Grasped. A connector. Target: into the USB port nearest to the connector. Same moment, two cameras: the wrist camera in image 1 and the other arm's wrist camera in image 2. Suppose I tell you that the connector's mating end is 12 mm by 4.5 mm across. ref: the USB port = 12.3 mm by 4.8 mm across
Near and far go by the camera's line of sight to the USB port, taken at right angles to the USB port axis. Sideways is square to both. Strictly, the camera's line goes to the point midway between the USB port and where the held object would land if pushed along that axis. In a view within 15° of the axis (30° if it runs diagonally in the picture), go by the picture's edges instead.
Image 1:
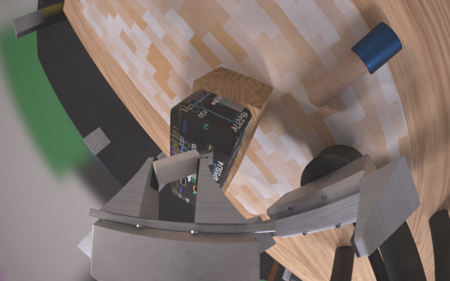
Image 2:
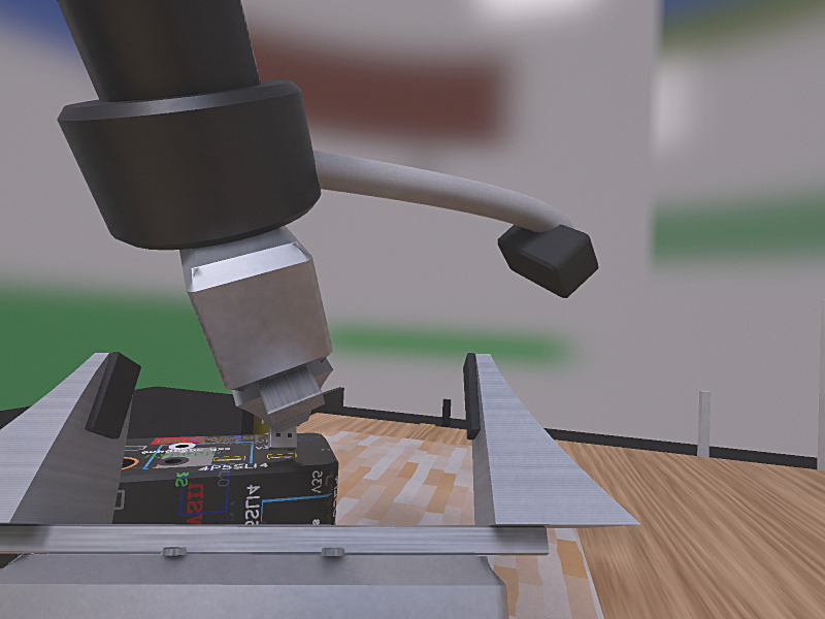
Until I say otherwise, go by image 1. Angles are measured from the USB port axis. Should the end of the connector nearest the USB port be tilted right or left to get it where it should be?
left
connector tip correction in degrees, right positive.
-31
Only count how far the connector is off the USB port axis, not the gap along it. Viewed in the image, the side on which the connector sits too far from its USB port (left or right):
Right
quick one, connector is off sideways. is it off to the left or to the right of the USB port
to the right
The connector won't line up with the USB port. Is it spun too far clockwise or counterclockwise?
It's spun 12° too far counterclockwise.
